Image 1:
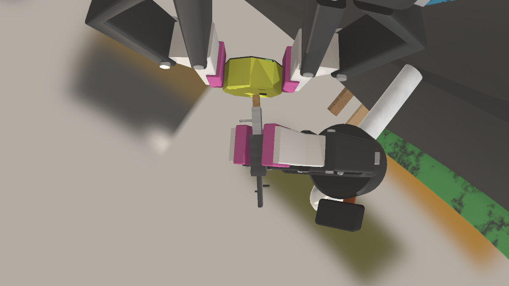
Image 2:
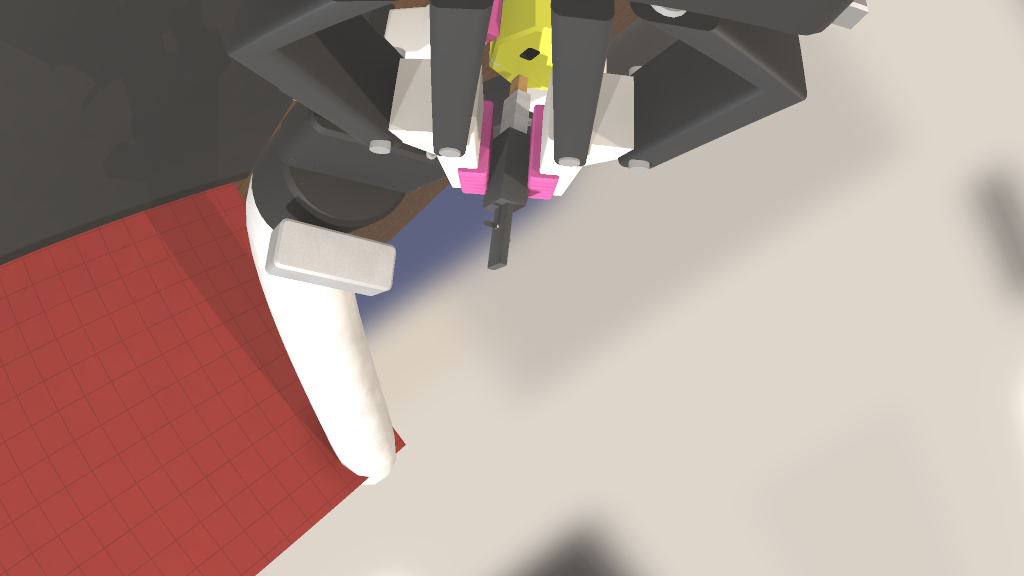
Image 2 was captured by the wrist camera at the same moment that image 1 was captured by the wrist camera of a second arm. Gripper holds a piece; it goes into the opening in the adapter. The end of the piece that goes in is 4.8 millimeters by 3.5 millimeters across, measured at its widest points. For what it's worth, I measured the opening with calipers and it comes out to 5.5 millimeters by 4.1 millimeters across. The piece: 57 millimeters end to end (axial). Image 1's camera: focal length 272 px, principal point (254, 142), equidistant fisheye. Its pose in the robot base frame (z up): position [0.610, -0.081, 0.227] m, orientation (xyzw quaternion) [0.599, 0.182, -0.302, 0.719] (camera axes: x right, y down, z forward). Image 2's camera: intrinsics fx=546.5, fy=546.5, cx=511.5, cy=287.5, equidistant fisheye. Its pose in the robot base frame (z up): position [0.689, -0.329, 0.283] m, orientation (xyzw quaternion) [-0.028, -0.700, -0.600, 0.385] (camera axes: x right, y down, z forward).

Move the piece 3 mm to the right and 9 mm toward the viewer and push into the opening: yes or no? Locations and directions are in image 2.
No. Swing the piece's back end 5° to the right and 3° away from the viewer, pivoting on its tip. Turn it 3° clockwise, as seen from its back end. Then make that move, and slide it straight in.
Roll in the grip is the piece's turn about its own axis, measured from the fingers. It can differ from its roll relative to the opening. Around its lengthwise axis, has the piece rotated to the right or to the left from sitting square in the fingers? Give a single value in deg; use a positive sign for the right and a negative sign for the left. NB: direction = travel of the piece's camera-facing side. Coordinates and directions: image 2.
29
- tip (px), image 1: (256, 95)
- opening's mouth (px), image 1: (262, 94)
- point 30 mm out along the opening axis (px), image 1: (259, 148)
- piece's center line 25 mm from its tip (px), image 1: (258, 143)
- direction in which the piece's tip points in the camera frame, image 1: [-0.04, -1.00, 0.01]
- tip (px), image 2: (519, 79)
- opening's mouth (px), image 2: (529, 54)
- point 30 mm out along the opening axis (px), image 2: (529, 149)
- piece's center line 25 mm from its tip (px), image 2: (510, 153)
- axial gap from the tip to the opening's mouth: 2 mm
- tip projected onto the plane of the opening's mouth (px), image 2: (519, 72)
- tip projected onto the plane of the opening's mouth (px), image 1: (256, 90)
